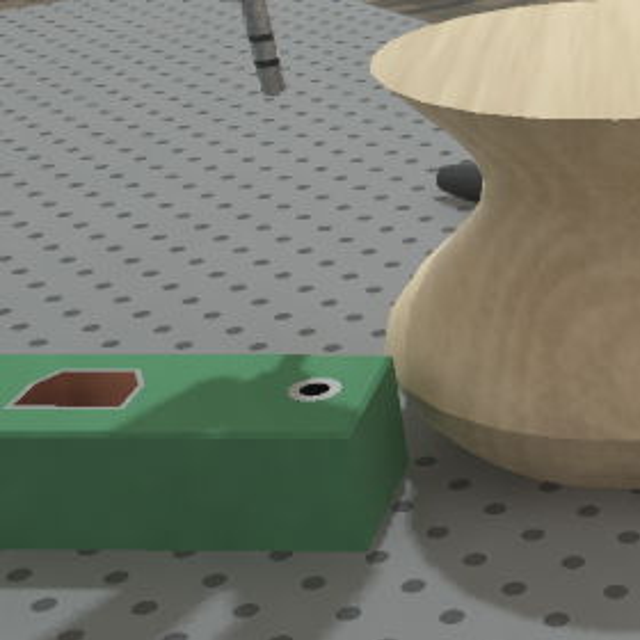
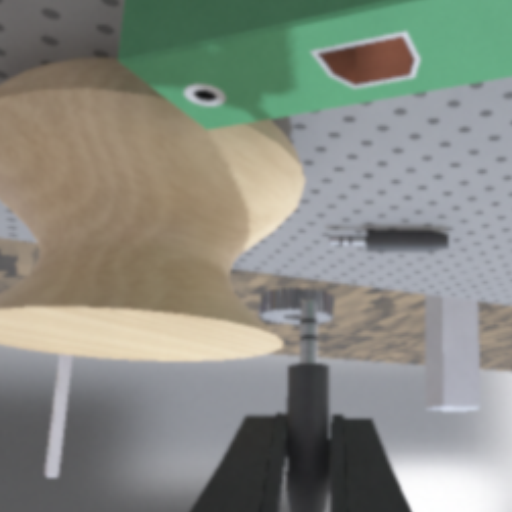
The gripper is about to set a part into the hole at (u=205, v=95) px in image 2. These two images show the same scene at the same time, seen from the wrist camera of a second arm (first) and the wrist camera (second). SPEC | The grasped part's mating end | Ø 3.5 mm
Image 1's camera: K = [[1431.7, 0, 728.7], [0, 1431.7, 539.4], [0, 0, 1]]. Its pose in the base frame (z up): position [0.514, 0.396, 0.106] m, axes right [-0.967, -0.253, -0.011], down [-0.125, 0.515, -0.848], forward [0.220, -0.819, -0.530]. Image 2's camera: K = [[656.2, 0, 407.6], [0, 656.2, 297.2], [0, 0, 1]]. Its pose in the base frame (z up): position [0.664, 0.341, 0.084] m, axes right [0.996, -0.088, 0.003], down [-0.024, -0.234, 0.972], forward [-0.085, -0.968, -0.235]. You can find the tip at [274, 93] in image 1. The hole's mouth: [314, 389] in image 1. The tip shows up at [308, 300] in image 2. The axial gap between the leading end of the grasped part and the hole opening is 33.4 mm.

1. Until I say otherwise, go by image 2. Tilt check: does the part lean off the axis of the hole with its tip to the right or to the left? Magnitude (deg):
1° left
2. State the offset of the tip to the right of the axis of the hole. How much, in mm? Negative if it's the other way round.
22
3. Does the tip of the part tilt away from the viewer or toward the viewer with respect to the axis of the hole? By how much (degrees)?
3° away
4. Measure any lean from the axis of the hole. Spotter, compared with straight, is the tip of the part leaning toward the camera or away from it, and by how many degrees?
Away from the camera, 3°
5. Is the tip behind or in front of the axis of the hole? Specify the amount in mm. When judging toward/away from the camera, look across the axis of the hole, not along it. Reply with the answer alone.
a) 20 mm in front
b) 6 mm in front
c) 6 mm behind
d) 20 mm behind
d
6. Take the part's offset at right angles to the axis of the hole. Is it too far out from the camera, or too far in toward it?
Too far out from the camera, 20 mm.
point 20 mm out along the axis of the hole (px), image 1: [289, 253]
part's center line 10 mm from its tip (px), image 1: [257, 22]
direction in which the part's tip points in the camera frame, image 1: [0.06, 0.83, 0.56]
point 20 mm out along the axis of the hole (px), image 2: [197, 196]
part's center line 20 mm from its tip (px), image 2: [308, 396]
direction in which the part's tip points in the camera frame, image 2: [-0.04, -0.96, 0.28]
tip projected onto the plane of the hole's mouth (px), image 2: [313, 154]
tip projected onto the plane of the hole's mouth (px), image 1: [312, 309]
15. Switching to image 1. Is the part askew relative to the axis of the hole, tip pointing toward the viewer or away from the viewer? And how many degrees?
1° away
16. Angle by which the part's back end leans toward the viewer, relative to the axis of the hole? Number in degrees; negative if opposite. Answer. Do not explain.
1
